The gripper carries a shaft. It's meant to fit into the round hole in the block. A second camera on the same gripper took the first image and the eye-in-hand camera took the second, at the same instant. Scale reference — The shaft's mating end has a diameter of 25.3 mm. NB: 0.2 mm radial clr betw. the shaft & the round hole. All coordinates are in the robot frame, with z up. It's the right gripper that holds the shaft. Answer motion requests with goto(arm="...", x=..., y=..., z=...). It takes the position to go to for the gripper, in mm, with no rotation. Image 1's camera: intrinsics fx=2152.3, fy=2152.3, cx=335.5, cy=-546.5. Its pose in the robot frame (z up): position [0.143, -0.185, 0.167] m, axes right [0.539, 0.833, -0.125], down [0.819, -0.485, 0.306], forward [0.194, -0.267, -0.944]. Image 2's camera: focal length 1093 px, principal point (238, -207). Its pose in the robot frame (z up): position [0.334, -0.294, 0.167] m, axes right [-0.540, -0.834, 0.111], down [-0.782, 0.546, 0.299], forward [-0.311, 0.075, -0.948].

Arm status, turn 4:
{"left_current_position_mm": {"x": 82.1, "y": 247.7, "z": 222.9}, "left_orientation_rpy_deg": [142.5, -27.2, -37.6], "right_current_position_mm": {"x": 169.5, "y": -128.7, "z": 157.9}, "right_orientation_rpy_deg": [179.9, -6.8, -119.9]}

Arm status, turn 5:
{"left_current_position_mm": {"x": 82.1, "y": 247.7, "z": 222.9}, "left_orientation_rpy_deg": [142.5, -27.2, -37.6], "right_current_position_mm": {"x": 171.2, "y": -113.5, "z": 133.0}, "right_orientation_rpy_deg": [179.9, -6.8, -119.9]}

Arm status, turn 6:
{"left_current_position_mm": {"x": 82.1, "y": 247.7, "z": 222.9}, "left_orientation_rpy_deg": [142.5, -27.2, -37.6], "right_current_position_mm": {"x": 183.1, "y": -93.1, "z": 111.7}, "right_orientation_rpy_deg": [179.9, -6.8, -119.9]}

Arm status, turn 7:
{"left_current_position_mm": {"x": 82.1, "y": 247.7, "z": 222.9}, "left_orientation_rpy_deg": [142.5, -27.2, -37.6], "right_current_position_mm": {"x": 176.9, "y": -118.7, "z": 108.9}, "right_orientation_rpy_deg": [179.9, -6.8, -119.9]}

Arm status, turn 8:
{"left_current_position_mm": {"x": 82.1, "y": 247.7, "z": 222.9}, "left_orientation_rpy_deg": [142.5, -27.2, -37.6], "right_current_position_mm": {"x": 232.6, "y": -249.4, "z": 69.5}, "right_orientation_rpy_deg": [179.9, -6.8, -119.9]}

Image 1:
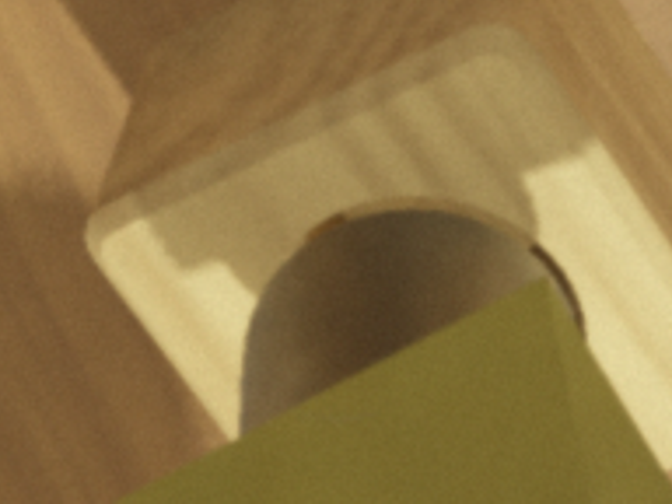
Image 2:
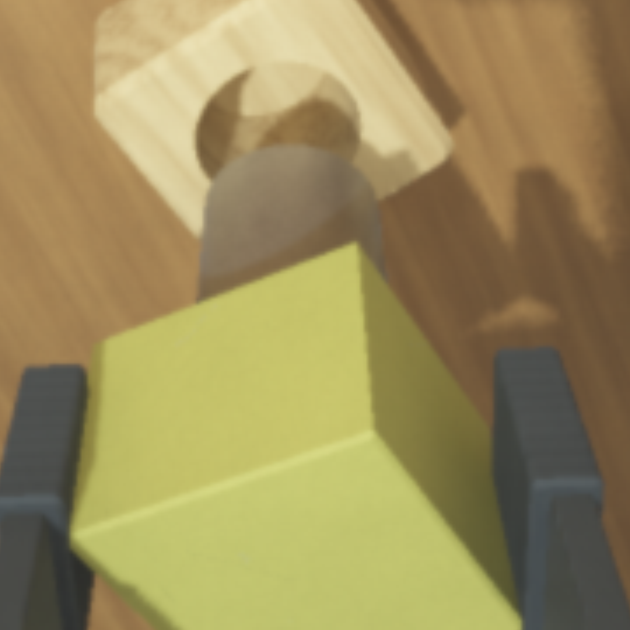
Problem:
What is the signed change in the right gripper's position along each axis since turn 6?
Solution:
{"x": 49.5, "y": -156.3, "z": -42.2}
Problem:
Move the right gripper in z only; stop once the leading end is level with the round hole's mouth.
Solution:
goto(arm="right", x=232.6, y=-249.4, z=60.6)
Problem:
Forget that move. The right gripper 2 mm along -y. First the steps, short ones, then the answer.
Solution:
Now at {"x": 232.6, "y": -249.4, "z": 69.5}
Move by {"x": 0.0, "y": -2.0, "z": 0.0}
x: 232.6 + 0.0 = 232.6
y: -249.4 - 2.0 = -251.4
z: 69.5 + 0.0 = 69.5
Final answer: goto(arm="right", x=232.6, y=-251.4, z=69.5)
